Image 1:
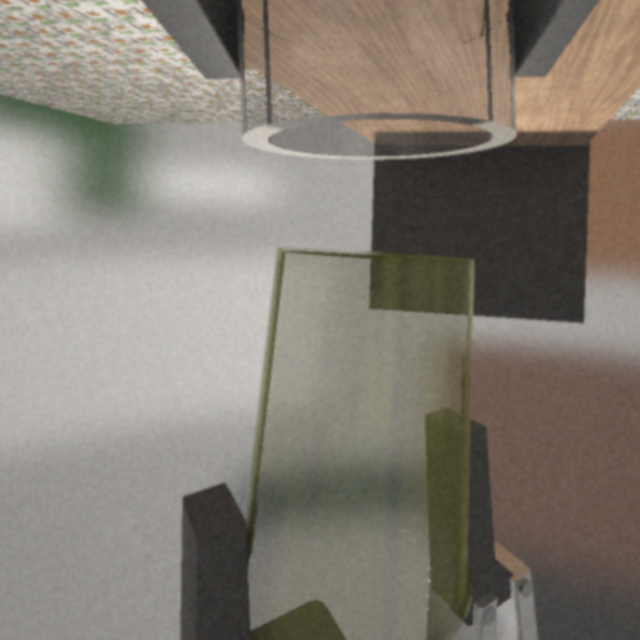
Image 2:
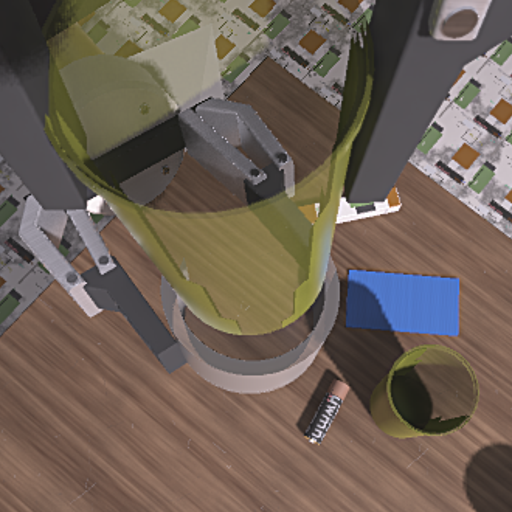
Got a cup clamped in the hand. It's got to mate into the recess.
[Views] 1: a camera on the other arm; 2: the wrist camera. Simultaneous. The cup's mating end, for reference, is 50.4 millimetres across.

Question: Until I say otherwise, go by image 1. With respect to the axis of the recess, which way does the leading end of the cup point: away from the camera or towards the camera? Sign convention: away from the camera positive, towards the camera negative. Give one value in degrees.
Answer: +4
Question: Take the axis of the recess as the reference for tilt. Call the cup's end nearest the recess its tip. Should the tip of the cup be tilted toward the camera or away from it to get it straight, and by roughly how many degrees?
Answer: Toward the camera, 4°
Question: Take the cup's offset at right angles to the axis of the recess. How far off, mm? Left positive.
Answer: 2.4 mm
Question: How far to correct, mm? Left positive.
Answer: -2.4 mm
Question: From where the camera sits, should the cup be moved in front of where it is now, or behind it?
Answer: in front
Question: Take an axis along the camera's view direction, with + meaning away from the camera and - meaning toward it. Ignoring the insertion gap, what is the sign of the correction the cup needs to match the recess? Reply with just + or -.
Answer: -
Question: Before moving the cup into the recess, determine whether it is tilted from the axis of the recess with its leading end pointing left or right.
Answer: Right
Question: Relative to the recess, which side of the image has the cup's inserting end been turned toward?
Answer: Right
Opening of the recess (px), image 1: (383, 142)
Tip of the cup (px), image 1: (377, 253)
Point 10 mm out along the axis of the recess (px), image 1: (384, 181)
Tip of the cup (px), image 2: (249, 260)
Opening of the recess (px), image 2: (251, 288)
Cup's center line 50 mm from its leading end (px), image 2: (228, 168)
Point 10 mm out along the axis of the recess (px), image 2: (252, 277)
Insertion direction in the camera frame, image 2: [-0.10, 0.19, 0.98]
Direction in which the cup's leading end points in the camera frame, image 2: [0.02, 0.18, 0.98]
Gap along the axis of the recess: 28.7 mm
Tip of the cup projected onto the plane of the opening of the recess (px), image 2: (247, 293)
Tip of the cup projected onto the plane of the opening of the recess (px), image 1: (373, 143)
